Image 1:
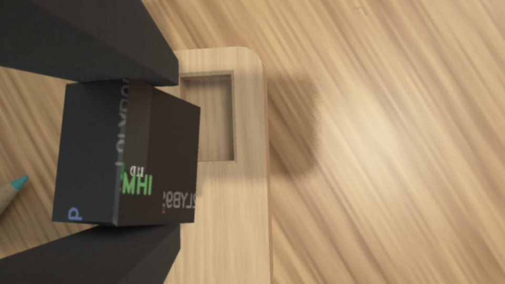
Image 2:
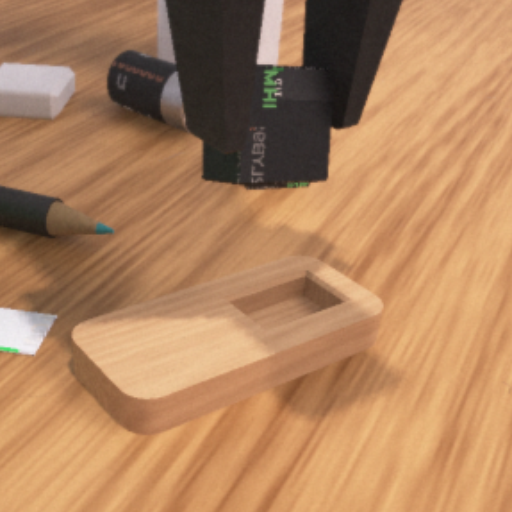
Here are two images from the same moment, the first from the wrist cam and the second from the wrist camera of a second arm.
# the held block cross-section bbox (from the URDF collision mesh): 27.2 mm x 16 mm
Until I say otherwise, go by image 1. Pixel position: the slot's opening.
[205, 118]

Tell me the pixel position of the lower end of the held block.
[170, 164]

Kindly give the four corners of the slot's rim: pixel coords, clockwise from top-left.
[178, 76], [230, 73], [233, 161], [181, 162]

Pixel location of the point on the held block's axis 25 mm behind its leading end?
[93, 150]

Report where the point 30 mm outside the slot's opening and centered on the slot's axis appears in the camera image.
[177, 113]

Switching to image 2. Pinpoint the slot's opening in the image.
[287, 298]

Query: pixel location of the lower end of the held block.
[264, 181]

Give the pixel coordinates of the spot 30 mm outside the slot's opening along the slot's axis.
[299, 200]

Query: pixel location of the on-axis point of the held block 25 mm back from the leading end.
[269, 73]

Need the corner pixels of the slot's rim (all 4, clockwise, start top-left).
[228, 298], [306, 272], [346, 298], [267, 327]

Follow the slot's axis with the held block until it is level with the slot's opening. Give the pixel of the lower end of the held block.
[252, 311]

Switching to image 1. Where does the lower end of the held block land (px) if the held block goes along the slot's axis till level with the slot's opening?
[208, 157]

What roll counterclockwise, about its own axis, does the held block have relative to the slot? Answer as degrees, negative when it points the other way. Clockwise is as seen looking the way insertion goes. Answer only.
-1.5

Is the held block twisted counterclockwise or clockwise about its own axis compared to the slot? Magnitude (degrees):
clockwise, 1.5 deg

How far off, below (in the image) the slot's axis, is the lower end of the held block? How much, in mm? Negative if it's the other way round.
13.0

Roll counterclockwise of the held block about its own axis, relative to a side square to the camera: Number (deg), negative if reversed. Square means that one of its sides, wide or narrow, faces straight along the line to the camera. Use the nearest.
8.7

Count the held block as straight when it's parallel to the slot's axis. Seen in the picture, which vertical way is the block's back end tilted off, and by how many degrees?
Up, 9.1°
